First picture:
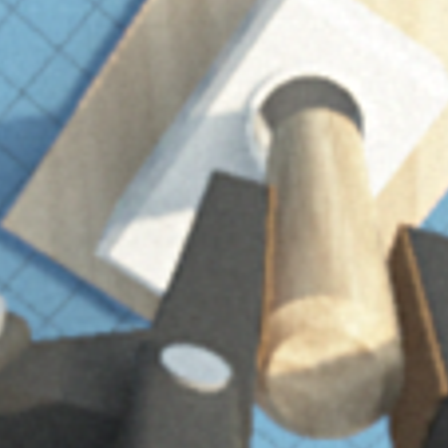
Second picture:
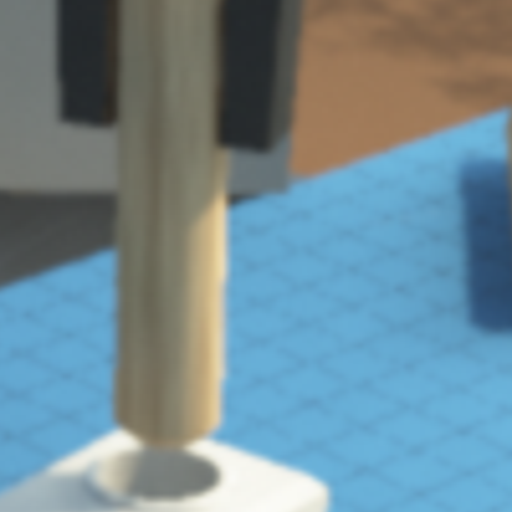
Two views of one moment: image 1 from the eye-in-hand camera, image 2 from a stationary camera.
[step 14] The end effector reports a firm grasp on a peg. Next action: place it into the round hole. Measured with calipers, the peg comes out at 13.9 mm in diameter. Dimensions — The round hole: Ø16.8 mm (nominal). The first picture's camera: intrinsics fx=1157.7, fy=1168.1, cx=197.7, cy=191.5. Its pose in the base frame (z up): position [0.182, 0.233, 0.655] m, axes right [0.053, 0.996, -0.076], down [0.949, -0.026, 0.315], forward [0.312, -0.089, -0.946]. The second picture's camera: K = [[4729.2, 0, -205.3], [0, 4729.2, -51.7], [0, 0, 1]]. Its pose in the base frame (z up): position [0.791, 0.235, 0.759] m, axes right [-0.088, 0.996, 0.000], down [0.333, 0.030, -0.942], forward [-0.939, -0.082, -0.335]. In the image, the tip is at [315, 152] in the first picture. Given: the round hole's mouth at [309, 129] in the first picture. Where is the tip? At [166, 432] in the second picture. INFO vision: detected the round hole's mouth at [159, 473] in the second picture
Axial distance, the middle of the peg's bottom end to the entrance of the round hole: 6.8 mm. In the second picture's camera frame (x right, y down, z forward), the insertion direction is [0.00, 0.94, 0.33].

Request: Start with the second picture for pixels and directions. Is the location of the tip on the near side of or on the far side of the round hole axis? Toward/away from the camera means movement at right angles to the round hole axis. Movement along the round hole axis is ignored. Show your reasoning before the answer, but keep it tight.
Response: The second picture: tip at [166, 432], round hole at [159, 473]
The first picture: tip at [315, 152], round hole at [309, 129]
Let g be the gap along the axis, d the offset away from the second picture's camera, and s the offset to the right in the second picture
s ≈ 0.7 mm
In the second picture it looks 5.3 mm out along the axis: 0.9 g + 0.44 d = 5.3
In the first picture it looks 3.4 mm out along the axis: 0.26 g - 0.96 d + 0.03 s = 3.4
Solving: g = 6.7 mm, d = -1.7 mm
Final answer: near side
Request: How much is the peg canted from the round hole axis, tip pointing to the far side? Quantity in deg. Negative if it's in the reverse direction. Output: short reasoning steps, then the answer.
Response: If it were straight, the peg would be seen about 65° from end-on
It's seen about 65° from end-on
Its back end leans 65 - 65 = 0°
Final answer: 0
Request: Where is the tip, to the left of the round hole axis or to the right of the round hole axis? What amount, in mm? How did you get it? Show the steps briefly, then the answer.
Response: Tip at [166, 432], round hole at [159, 473]
Gap along the axis ≈ 6.8 mm
Pushed straight in, it lands at [165, 479]
Its miss has a component of 5.6 px right
Scale that way ≈ 7.66 px/mm
Offset = 5.6 / 7.66 = 0.7 mm
Final answer: right, 0.7 mm
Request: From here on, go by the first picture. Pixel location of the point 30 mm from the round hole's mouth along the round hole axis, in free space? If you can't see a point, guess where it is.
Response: [312, 193]
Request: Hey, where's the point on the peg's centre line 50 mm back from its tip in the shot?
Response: [321, 286]
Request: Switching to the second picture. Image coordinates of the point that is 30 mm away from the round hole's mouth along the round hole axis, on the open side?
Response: [165, 263]
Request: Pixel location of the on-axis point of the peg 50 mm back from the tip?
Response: [174, 73]
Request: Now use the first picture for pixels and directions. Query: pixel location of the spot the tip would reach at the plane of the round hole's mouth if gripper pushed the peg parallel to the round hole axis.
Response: [314, 140]
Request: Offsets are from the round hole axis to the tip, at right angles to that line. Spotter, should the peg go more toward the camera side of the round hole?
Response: Yes
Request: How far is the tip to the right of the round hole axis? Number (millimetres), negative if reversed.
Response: 0.7
